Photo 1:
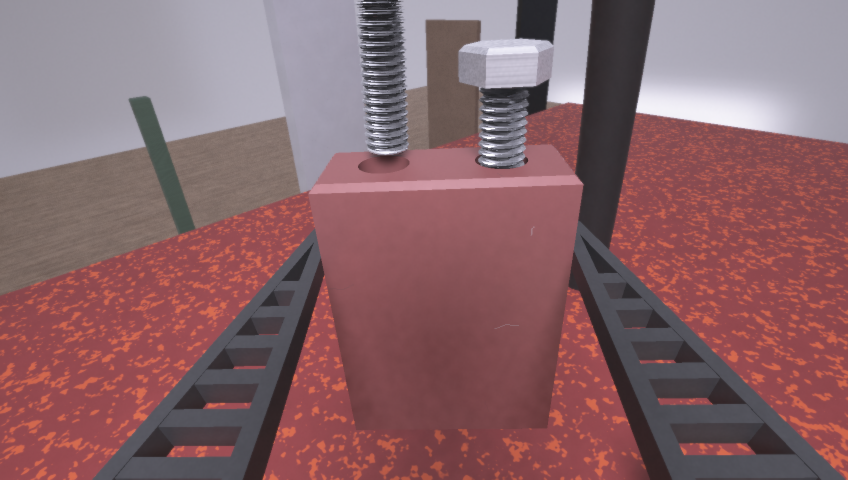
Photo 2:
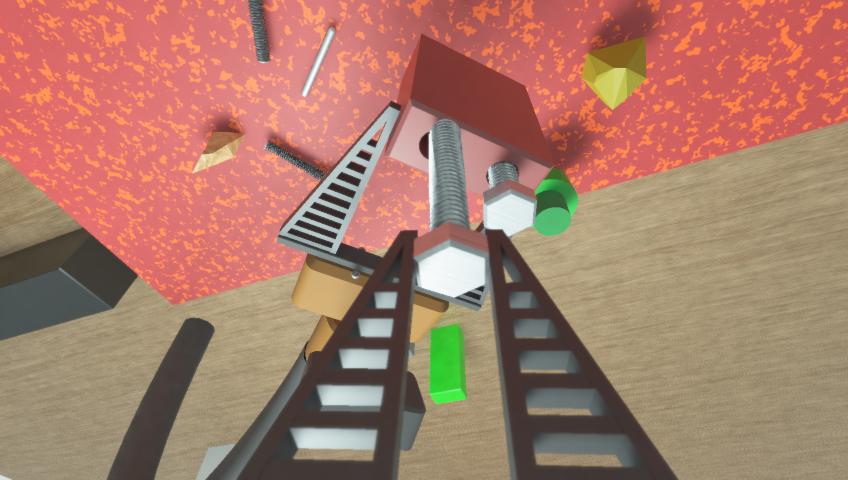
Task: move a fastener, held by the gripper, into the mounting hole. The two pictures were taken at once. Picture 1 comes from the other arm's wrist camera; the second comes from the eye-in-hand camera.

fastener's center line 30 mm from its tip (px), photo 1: [381, 27]
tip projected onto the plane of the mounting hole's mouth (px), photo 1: [388, 154]
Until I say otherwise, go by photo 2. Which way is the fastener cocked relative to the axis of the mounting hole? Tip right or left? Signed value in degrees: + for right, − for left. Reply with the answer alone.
-2
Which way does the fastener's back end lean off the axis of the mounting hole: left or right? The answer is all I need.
right
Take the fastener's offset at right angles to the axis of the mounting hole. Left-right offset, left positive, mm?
-3 mm
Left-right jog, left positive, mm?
3 mm
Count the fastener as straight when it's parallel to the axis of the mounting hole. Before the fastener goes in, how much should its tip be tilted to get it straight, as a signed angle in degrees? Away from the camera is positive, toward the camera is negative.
+2°
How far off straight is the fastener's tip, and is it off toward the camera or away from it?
2°, toward the camera
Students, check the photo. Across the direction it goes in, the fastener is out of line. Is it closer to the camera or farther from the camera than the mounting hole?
Closer
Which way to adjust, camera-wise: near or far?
Far.
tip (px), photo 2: [445, 132]
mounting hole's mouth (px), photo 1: [383, 164]
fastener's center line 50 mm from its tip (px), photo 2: [449, 215]
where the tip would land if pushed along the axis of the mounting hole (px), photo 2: [445, 130]
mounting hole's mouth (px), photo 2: [435, 146]
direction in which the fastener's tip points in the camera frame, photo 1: [0.00, 0.85, 0.52]
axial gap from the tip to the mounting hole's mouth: 0.2 cm
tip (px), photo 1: [387, 148]
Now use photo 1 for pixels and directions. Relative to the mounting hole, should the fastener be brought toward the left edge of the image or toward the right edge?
It should be brought toward the left edge.
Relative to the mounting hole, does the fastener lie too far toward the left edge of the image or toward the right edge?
It lies too far toward the right edge.
